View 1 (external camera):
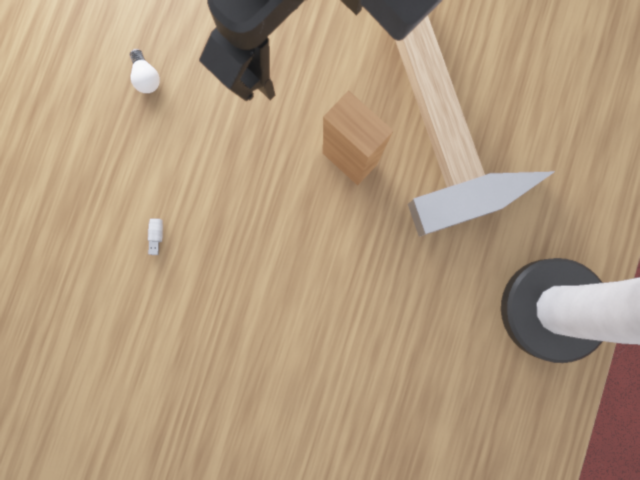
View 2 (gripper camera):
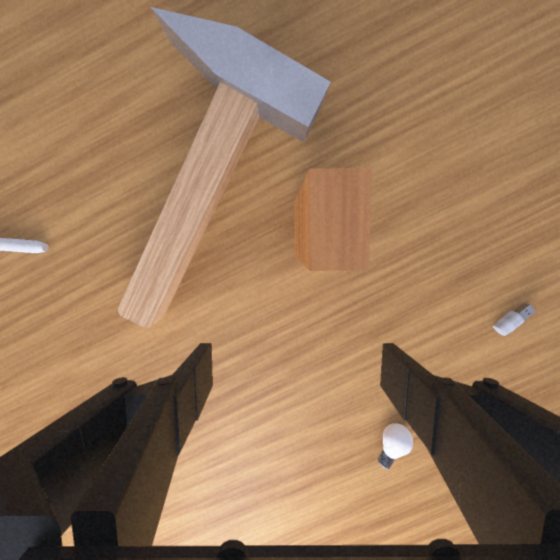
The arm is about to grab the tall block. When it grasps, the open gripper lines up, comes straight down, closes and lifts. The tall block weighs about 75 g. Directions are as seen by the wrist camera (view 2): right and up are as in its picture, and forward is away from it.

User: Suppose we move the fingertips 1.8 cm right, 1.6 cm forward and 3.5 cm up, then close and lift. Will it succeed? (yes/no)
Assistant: no
